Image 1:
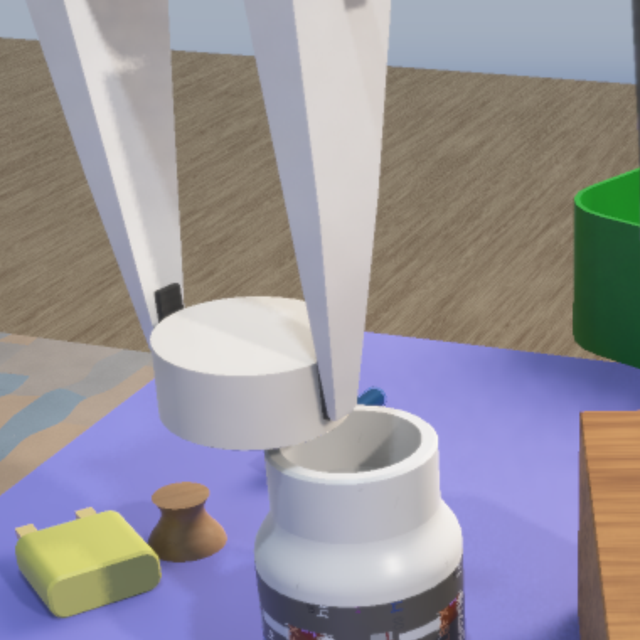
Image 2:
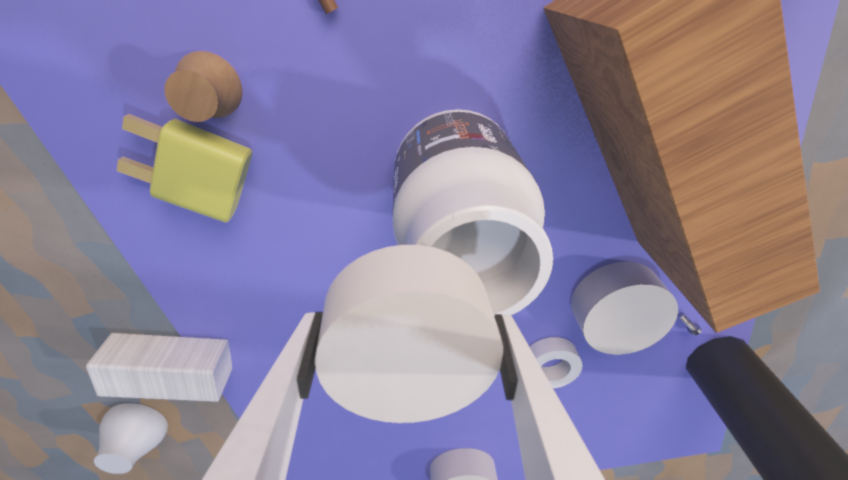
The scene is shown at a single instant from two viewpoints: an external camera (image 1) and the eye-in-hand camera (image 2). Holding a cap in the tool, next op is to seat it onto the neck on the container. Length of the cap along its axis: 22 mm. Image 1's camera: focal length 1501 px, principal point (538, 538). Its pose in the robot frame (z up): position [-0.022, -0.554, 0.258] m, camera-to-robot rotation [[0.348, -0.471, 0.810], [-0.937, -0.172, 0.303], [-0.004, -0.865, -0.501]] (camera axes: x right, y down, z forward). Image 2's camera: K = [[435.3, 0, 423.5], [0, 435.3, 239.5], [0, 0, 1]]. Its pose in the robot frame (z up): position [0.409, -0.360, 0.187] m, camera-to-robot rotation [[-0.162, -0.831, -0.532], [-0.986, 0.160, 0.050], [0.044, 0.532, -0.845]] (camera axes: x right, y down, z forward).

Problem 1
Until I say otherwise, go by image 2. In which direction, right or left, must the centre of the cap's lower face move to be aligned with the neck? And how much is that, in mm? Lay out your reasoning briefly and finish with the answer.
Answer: Leading end at (406, 312), neck at (481, 271)
Gap along the axis ≈ 8.8 mm
Pushed straight on, it lands at (406, 295)
Its miss has a component of 77.0 px left
Scale that way ≈ 2.91 px/mm
Offset = 77.0 / 2.91 = 26.5 mm
So: right, 26.5 mm
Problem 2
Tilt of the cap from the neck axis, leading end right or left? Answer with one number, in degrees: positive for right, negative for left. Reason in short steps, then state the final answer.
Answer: Leading end at (406, 312)
20 mm back along its center line: (410, 358)
If it were straight, that would be at (407, 358)
The difference has a component of 2.7 px right
At about 3.41 px/mm, that's 2.7 / 3.41 = 0.8 mm
Its rear end leans asin(0.8 / 20) = 2° that way, so its leading end points left
So: -2
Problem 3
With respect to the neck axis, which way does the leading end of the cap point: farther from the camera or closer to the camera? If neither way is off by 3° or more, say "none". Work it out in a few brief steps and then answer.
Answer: Leading end at (406, 312)
20 mm back along its center line: (410, 358)
If it were straight, that would be at (407, 358)
The difference has a component of 0.3 px farther from the camera
At about 2.41 px/mm, that's 0.3 / 2.41 = 0.1 mm
Its rear end leans asin(0.1 / 20) = 0° that way
So: none
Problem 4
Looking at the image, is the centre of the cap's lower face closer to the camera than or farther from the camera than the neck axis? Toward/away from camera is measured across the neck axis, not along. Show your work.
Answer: Image 2: leading end at (406, 312), neck at (481, 271)
Image 1: leading end at (256, 406), neck at (351, 440)
Let g be the gap along the axis, d the offset away from image 2's camera, and s the offset to the right in image 2
s ≈ -26.5 mm
In image 2 it looks 7.2 mm out along the axis: 0.61 g + 0.78 d + 0.12 s = 7.2
In image 1 it looks 11.4 mm out along the axis: 0.9 g - 0.38 d - 0.22 s = 11.4
Solving: g = 8.9 mm, d = 6.4 mm
So: farther
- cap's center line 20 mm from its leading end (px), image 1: (251, 341)
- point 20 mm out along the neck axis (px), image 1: (346, 375)
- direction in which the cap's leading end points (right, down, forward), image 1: [-0.03, 0.85, 0.52]
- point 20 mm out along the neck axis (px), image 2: (491, 311)
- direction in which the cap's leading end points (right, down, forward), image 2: [-0.08, -0.53, 0.84]
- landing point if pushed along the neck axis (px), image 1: (259, 434)
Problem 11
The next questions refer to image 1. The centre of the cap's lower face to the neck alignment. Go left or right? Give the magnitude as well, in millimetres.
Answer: right, 25.7 mm
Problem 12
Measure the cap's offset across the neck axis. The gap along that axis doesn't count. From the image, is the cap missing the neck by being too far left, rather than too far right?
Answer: Yes
